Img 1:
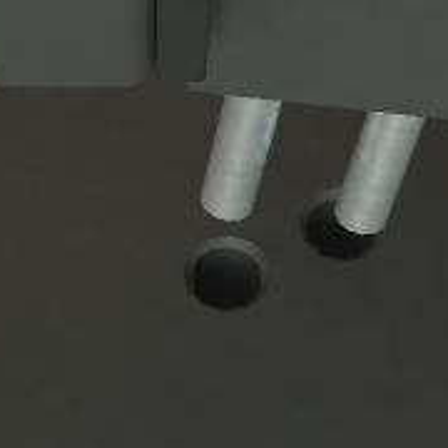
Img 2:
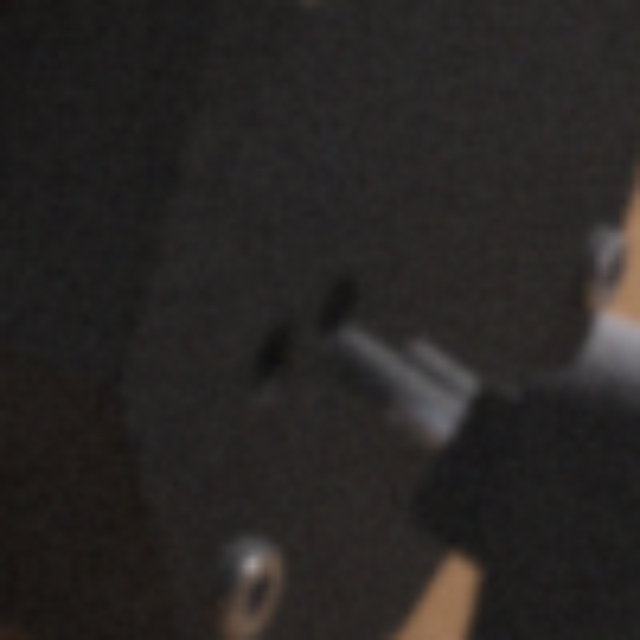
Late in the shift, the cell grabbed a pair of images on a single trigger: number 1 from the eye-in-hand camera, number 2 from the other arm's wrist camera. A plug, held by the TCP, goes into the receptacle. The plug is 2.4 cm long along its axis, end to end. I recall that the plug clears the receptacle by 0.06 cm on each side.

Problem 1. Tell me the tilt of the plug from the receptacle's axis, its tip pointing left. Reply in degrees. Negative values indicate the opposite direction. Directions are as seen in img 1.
6.0
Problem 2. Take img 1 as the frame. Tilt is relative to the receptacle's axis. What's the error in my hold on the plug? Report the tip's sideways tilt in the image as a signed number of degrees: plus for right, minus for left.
-6.0°
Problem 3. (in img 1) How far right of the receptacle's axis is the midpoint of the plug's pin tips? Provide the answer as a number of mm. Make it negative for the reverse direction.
0.1
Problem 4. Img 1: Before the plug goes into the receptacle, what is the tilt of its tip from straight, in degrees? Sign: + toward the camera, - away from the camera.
+13.8°
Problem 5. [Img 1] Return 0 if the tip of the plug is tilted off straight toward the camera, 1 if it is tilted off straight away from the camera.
0
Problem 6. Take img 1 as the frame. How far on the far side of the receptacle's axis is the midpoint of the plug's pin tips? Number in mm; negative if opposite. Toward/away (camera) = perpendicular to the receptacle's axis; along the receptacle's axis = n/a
-0.3
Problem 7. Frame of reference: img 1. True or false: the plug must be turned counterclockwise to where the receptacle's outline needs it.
True
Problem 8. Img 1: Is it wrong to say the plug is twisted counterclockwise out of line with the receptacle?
Yes
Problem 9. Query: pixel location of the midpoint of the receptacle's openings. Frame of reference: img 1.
(285,248)
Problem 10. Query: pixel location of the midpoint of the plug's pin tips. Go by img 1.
(294,208)
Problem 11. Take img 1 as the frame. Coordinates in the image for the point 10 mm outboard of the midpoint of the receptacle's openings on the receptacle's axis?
(301,148)
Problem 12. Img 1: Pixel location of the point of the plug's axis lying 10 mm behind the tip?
(337,68)
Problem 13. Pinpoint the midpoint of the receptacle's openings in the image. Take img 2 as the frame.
(306,337)
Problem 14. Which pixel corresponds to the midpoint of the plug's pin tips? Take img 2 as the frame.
(375,357)
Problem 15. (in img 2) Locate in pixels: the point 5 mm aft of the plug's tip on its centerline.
(436,401)
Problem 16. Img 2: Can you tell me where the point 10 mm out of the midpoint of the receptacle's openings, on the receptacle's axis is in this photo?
(450,391)
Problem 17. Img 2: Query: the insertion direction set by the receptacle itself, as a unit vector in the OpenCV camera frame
[-0.86, -0.32, 0.40]
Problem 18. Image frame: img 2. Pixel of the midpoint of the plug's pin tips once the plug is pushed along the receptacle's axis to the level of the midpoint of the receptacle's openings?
(307,332)
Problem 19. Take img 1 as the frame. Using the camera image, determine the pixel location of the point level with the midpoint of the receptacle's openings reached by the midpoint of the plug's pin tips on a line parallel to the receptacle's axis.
(286,253)
